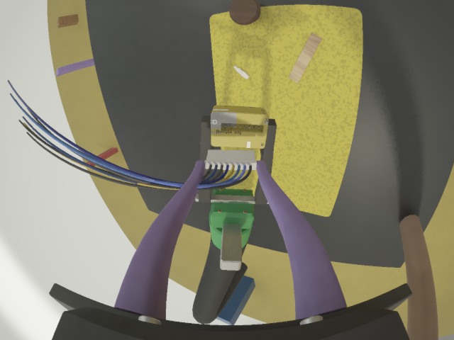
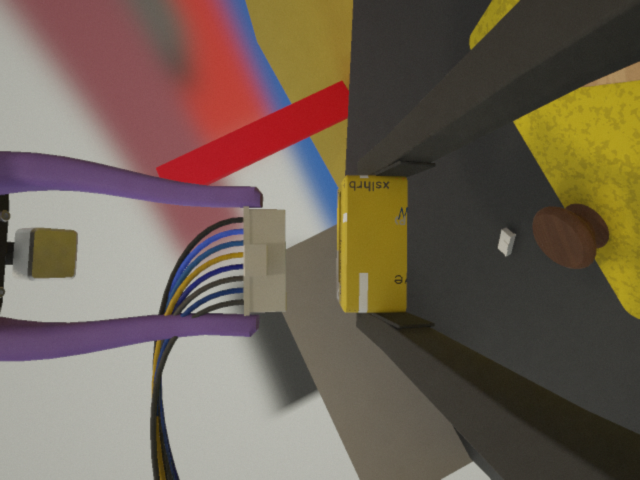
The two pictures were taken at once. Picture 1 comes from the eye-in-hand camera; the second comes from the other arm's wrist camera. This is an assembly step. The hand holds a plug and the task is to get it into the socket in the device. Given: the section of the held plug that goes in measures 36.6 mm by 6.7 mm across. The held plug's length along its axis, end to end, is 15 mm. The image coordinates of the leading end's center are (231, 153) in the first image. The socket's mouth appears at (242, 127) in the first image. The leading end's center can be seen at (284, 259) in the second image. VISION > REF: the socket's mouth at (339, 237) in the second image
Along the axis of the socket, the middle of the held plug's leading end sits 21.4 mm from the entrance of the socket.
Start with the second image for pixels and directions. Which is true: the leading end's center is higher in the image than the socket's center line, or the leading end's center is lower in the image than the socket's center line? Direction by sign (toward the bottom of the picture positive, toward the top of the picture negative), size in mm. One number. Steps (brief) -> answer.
Leading end at (284, 259), socket at (339, 237)
Gap along the axis ≈ 21.4 mm
Pushed straight in, it lands at (343, 260)
Its miss has a component of 23.1 px toward the bottom of the picture
Scale that way ≈ 2.57 px/mm
Offset = 23.1 / 2.57 = 9.0 mm
Answer: 9.0

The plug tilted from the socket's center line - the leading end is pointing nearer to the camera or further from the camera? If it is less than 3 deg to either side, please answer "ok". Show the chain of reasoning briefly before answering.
If it were straight, the plug would be seen about 93° from end-on
It's seen about 83° from end-on
Its back end leans 93 - 83 = 10° nearer to the camera, so its leading end points further from the camera
Answer: further

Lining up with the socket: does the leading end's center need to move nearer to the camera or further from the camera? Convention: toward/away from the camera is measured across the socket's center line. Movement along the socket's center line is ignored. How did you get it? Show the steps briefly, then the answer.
The second image: leading end at (284, 259), socket at (339, 237)
The first image: leading end at (231, 153), socket at (242, 127)
Let g be the gap along the axis, d the offset away from the second image's camera, and s the offset downward in the second image
s ≈ 9.0 mm
In the second image it looks 20.0 mm out along the axis: 1.0 g + 0.1 d = 20.0
In the first image it looks 19.0 mm out along the axis: 0.37 g - 0.92 d - 0.15 s = 19.0
Solving: g = 21.4 mm, d = -13.5 mm
Answer: further
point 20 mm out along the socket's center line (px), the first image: (243, 137)
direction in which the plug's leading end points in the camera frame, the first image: [0.04, -0.68, 0.73]
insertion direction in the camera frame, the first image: [0.01, -0.54, 0.84]
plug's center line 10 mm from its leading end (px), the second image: (257, 260)
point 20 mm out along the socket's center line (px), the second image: (290, 236)
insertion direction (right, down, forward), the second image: [1.00, 0.01, 0.04]
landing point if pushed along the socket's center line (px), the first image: (231, 141)
